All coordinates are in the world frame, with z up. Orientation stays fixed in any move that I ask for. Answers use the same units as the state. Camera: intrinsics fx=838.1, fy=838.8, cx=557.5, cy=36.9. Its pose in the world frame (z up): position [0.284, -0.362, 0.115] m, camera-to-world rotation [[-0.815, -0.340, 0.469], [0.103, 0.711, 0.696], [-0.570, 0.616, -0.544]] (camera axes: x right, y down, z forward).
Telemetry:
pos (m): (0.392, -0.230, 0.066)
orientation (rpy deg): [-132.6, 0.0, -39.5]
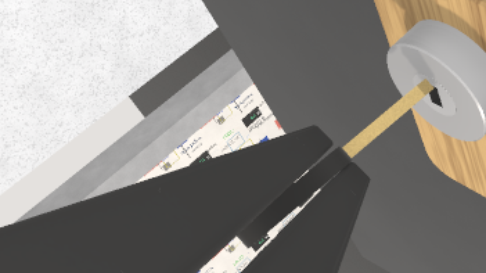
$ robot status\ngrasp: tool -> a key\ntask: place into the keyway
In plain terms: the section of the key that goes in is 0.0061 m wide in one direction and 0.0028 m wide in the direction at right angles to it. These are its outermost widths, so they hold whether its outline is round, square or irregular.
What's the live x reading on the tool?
0.392 m
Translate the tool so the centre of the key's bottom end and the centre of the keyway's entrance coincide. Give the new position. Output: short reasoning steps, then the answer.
Now at (0.392, -0.230, 0.066)
Move by (0.000, 0.004, 0.000)
x: 0.392 + 0.000 = 0.392
y: -0.230 + 0.004 = -0.226
z: 0.066 + 0.000 = 0.066
Answer: (0.392, -0.226, 0.066)
